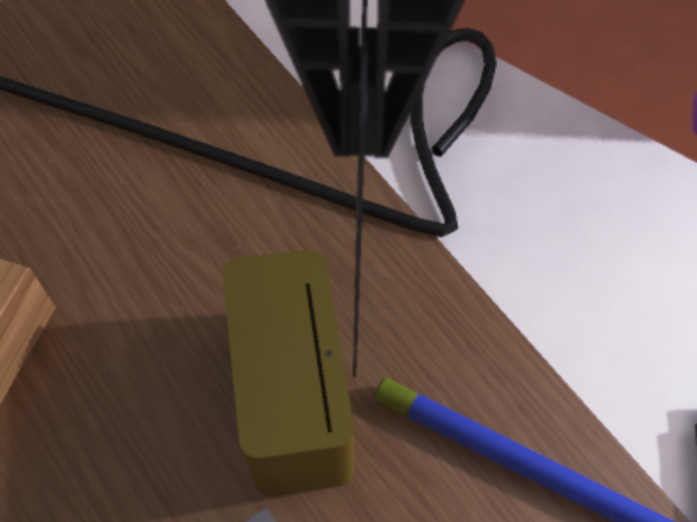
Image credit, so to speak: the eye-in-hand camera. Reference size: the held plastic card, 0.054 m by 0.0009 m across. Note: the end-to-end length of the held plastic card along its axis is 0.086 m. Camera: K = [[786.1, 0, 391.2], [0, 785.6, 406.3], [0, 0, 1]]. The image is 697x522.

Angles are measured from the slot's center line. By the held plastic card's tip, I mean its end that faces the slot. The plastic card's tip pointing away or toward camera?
toward
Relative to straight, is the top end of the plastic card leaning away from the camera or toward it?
It leans 3 degrees away from the camera.
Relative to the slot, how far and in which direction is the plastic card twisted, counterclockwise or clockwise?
It's twisted 10° clockwise.
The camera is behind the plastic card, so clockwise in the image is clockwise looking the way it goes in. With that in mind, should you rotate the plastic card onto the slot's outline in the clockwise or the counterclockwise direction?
Rotate it in the counterclockwise direction.
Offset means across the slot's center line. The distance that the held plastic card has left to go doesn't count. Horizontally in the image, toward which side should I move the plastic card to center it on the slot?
The left.
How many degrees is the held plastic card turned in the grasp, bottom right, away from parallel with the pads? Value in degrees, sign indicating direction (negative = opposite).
-1
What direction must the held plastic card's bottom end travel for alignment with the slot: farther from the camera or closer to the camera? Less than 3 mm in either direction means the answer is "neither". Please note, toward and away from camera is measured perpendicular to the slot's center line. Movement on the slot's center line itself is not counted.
neither
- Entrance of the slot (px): (318, 354)
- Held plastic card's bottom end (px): (356, 290)
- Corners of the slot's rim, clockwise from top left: (305, 285), (309, 285), (331, 429), (327, 430)
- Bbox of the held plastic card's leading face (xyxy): [352, 216, 359, 372]
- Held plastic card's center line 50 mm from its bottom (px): (360, 157)
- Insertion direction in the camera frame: [-0.05, 0.40, 0.91]
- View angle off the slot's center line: 28°
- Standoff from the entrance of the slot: 41 mm
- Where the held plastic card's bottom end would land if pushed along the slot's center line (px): (355, 359)
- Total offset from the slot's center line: 12 mm
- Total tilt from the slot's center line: 3°
